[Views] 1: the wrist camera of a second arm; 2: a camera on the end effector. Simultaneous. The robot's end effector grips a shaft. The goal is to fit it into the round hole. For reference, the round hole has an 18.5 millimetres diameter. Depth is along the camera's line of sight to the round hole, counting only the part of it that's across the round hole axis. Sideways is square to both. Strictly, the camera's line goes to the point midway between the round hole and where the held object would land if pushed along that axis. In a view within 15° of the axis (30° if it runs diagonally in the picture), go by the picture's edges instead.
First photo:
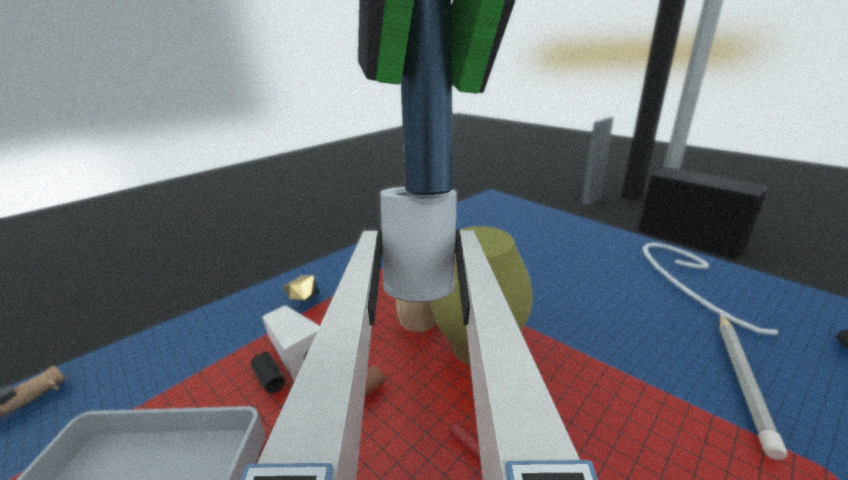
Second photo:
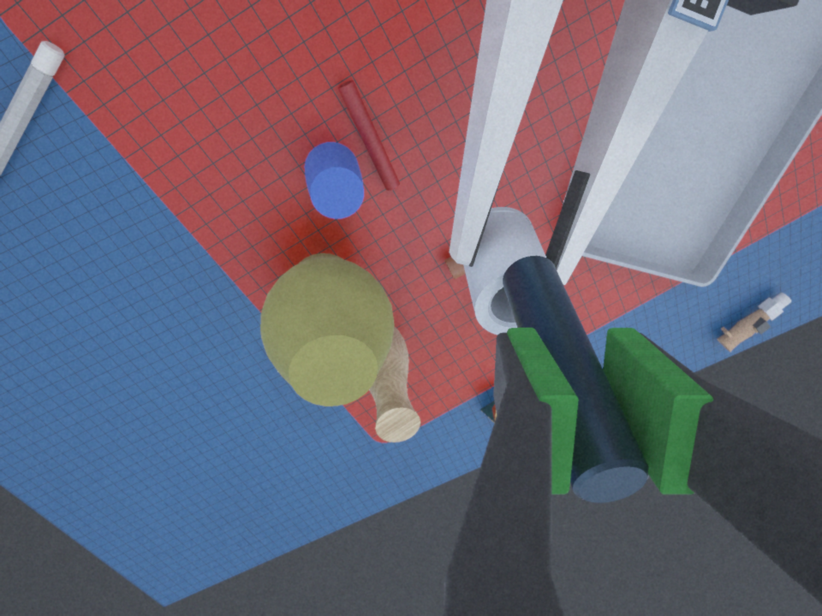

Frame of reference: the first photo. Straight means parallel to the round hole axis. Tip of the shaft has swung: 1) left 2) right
2
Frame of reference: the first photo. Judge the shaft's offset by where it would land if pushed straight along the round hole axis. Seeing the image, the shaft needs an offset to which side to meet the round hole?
The left
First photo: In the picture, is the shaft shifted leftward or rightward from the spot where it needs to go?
It's shifted rightward.
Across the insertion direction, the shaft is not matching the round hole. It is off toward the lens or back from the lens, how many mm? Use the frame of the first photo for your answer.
Toward the lens, 14.3 mm.
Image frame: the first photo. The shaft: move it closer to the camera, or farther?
Farther
